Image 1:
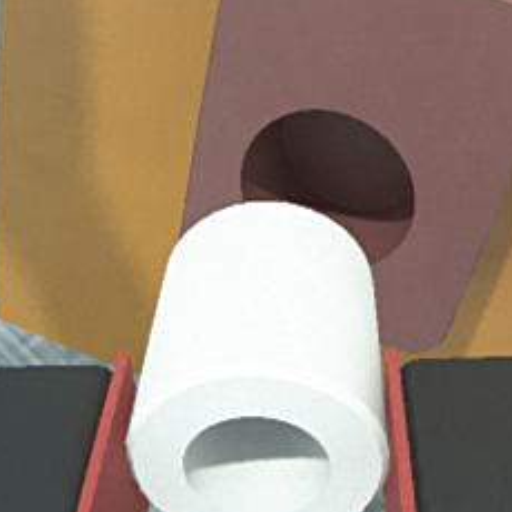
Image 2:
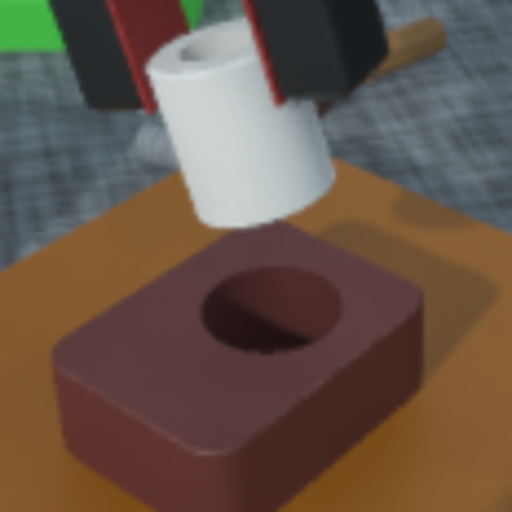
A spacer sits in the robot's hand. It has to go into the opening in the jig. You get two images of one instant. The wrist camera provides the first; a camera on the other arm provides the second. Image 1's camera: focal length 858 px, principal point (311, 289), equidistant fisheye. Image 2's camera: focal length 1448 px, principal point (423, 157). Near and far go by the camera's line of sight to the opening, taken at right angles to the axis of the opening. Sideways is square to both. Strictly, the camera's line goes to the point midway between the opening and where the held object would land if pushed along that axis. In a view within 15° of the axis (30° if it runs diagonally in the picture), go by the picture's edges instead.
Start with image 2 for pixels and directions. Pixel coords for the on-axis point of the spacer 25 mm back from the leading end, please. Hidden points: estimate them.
(221, 53)
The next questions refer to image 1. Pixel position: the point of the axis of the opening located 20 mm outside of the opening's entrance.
(279, 272)
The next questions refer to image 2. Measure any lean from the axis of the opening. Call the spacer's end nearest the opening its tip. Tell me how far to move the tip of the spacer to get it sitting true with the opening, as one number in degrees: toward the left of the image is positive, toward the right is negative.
13°
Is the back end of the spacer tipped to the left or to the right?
left
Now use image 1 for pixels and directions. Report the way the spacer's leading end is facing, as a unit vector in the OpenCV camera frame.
[0.00, -0.58, 0.82]
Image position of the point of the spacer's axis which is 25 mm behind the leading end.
(257, 456)
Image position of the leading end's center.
(268, 293)
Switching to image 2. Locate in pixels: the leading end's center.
(265, 192)
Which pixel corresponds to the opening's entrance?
(271, 308)
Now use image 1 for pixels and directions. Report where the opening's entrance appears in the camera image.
(325, 193)
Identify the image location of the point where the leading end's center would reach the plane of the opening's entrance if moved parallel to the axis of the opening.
(326, 195)
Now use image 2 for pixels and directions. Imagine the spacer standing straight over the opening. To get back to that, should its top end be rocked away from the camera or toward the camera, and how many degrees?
Toward the camera, 9 degrees.
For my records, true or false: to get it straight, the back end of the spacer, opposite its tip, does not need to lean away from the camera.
True
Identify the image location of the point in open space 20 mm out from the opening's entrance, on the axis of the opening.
(266, 213)
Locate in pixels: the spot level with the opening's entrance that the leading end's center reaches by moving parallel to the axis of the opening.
(272, 307)
